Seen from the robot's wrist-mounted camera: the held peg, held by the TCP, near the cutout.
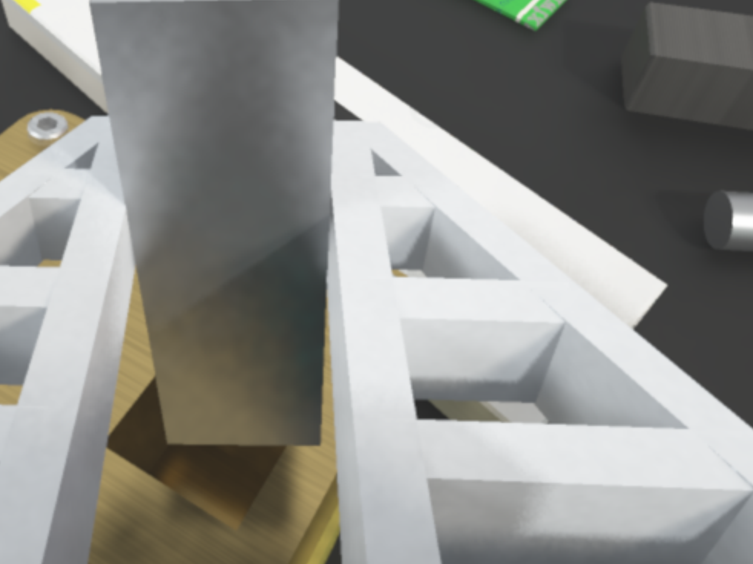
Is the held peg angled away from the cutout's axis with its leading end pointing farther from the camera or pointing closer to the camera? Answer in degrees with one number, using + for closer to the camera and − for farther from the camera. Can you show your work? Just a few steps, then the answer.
If it were straight, the held peg would be seen about 32° from end-on
It's seen about 35° from end-on
Its tail end leans 35 - 32 = 3° farther from the camera, so its leading end points closer to the camera
Final answer: +3
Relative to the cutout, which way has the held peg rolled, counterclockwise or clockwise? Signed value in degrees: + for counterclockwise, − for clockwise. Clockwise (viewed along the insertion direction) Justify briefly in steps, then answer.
Across its leading end, its midline runs from [174, 380] to [317, 381]
Matched to the cutout, that would run from [186, 352] to [310, 412]
So it's rolled about 29° counterclockwise
Final answer: +29
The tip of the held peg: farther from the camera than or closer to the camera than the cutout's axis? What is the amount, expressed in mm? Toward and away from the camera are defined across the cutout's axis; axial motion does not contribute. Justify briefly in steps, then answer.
Leading end at [245, 381], cutout at [209, 423]
Gap along the axis ≈ 8.8 mm
Pushed straight in, it lands at [239, 423]
Its miss has a component of 4.1 px farther from the camera
Scale that way ≈ 8.18 px/mm
Offset = 4.1 / 8.18 = 0.5 mm
Final answer: farther, 0.5 mm
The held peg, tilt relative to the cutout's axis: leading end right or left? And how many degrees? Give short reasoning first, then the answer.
Leading end at [245, 381]
30 mm back along its center line: [232, 166]
If it were straight, that would be at [275, 179]
The difference has a component of 43.9 px left
At about 12.31 px/mm, that's 43.9 / 12.31 = 3.6 mm
Its tail end leans asin(3.6 / 30) = 7° that way, so its leading end points right
Final answer: right, 7°
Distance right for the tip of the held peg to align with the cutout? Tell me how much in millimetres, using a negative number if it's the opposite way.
-3.4
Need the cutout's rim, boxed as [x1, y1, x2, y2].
[101, 334, 312, 530]
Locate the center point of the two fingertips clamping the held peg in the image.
[235, 144]
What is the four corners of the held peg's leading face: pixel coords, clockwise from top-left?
[180, 323], [315, 324], [320, 447], [167, 445]
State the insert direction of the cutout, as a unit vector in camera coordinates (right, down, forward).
[-0.06, 0.73, 0.68]
